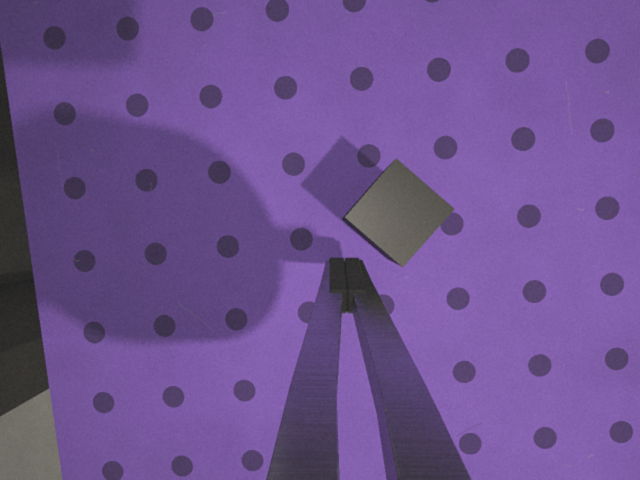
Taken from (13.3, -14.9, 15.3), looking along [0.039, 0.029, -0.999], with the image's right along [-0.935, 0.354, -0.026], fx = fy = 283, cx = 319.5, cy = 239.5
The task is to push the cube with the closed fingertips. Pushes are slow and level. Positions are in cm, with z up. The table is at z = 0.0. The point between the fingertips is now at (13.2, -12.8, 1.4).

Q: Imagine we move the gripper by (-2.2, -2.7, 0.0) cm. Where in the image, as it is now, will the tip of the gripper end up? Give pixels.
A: (366, 200)

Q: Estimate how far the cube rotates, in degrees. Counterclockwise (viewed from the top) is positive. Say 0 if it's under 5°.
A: -35
